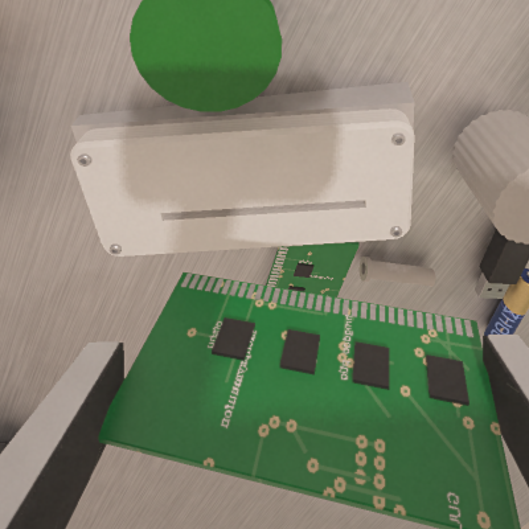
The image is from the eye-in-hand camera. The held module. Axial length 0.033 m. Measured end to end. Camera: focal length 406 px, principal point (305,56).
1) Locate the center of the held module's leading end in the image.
(320,296)
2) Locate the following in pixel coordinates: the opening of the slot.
(263,210)
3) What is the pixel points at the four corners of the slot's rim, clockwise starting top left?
(160,213), (366,199), (366,207), (162,220)
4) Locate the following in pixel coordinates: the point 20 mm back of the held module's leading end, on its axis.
(304,393)
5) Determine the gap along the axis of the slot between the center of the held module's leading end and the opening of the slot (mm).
41.7
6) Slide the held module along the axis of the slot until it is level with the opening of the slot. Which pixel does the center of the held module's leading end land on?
(314,176)
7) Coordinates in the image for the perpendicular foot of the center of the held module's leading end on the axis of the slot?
(249,337)
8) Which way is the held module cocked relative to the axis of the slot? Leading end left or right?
Right
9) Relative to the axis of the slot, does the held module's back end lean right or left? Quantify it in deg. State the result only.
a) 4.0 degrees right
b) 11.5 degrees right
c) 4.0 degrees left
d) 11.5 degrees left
d
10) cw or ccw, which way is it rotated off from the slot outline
cw
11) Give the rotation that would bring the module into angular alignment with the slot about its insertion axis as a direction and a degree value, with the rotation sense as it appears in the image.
anticlockwise 3.6 deg
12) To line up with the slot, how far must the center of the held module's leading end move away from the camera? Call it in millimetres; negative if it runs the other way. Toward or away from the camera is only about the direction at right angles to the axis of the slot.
14.7
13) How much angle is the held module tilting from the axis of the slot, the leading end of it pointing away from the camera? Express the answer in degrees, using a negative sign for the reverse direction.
1.4
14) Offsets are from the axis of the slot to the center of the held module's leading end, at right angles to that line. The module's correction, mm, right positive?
-16.5 mm
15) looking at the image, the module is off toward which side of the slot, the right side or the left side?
the right side
